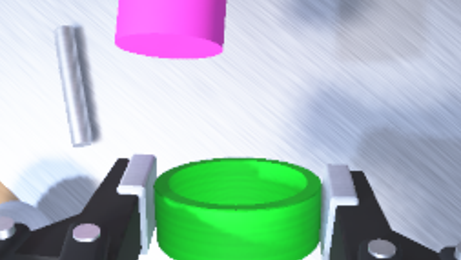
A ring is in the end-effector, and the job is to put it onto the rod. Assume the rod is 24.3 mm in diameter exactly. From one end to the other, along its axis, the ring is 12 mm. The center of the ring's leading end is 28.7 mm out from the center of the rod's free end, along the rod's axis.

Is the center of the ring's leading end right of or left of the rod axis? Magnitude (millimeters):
16.6 mm right
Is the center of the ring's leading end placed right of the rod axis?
Yes
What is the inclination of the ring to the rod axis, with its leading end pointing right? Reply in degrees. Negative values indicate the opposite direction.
-4
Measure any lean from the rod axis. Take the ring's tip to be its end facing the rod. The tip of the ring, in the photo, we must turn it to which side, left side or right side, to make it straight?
right
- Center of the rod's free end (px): [168, 47]
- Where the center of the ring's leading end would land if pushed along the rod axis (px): [245, 44]
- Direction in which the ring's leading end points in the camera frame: [0.01, -0.96, -0.27]
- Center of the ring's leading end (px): [237, 180]
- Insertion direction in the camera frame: [0.05, -1.00, 0.07]
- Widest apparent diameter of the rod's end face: 109 px
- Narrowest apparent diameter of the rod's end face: 25 px
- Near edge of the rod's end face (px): [166, 33]
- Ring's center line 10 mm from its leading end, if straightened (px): [235, 228]
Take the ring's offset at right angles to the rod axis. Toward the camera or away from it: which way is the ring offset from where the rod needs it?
Toward
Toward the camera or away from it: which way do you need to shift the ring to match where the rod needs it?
Away
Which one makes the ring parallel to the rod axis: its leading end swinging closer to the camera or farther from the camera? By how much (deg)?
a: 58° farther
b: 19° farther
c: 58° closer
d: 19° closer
b
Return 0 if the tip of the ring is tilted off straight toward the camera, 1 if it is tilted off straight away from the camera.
0
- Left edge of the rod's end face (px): [114, 44]
